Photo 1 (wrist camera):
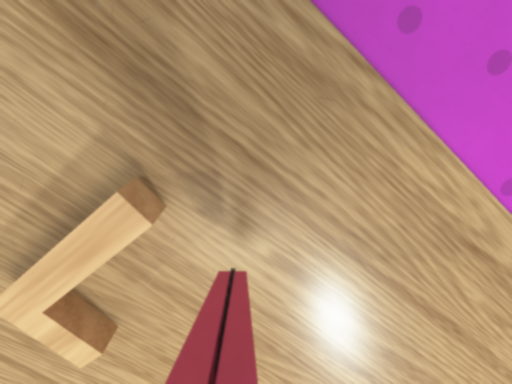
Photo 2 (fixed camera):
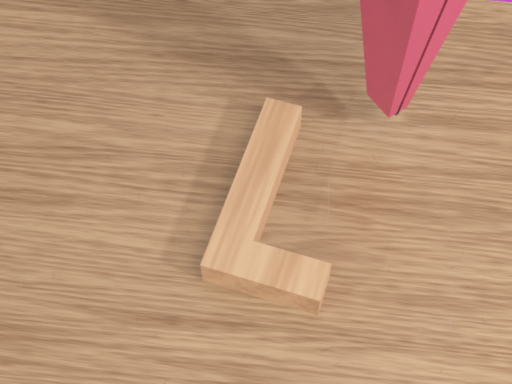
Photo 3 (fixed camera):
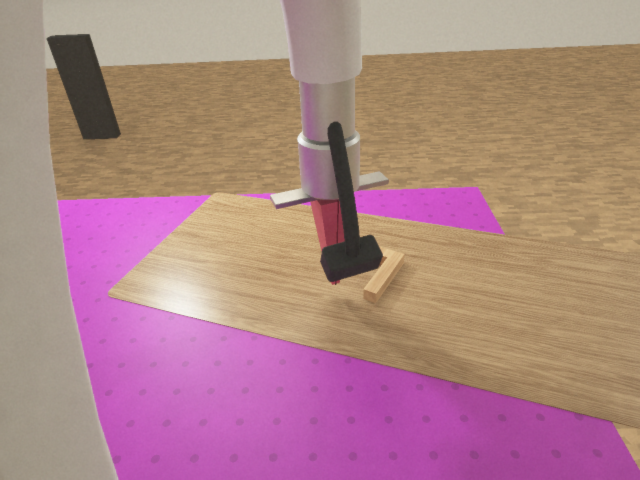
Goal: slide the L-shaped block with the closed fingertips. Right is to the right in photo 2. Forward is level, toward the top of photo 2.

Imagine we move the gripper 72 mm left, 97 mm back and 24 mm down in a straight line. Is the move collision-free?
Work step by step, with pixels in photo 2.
Path of the gripper's tip: [386, 103] to [215, 339]
Height above the table: 20 mm to -4 mm
After 73 mm, a finger hits the L-shaped block at [288, 251].
Answer: No
